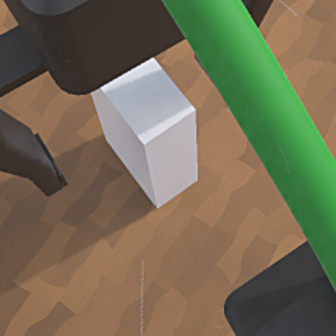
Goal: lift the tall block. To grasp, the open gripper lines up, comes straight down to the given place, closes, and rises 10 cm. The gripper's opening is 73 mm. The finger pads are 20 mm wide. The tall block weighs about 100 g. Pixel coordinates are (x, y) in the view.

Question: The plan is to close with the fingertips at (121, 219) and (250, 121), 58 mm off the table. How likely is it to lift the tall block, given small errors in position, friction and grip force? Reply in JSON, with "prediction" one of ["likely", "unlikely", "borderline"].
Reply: {"prediction": "borderline"}
